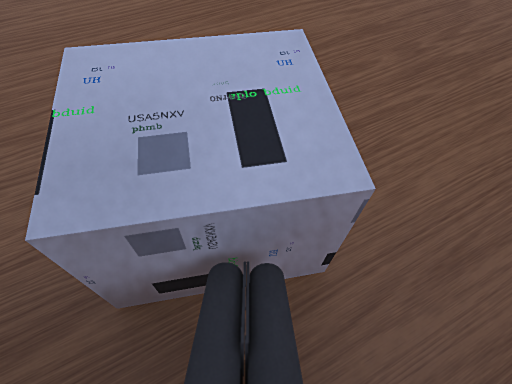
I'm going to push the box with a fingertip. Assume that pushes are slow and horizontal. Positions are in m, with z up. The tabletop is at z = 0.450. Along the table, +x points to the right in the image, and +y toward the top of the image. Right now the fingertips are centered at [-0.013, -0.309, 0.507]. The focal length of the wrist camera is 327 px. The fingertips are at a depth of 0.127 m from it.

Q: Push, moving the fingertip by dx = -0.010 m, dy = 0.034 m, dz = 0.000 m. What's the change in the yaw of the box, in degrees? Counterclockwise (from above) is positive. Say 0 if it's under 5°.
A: 0

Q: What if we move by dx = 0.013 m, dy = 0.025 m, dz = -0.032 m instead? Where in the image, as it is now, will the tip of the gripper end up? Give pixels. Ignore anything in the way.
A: [272, 255]

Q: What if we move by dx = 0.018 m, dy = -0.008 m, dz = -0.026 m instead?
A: [286, 321]

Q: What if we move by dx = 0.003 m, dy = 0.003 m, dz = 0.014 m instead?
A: [255, 266]

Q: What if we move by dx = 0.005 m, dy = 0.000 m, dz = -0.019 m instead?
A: [258, 298]

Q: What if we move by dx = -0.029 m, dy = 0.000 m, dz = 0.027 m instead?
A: [153, 258]

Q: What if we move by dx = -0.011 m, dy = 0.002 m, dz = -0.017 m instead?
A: [221, 291]

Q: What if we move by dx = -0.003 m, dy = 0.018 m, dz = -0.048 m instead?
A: [241, 279]

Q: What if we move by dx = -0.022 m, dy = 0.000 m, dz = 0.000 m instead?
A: [188, 284]
